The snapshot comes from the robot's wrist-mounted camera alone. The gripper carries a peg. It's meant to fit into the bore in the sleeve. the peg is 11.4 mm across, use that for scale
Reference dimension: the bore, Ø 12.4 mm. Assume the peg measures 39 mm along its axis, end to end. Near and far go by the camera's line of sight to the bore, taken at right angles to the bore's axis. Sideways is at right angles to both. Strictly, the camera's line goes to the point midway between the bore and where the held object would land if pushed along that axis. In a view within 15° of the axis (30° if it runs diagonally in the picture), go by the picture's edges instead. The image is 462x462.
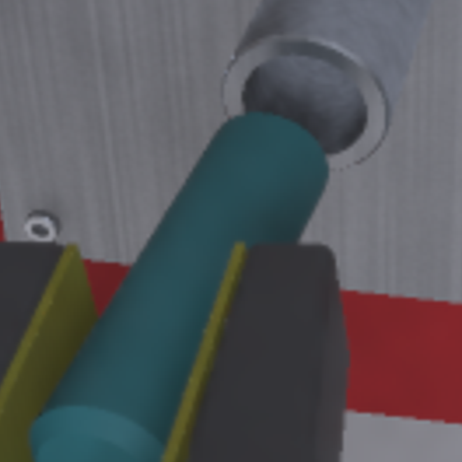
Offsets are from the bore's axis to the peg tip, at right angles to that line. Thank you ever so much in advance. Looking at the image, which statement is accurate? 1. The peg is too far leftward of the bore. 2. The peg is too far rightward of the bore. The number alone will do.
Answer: 1

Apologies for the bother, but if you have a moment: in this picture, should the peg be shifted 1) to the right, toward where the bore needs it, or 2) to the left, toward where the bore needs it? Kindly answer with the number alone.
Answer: 1

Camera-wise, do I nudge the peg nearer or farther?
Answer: nearer

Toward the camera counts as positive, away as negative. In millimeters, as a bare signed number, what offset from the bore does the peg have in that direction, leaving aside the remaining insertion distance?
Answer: -1.0

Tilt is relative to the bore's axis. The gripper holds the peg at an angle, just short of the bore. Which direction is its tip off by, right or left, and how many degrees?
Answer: Right, 4 degrees

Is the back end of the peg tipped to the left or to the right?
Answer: left
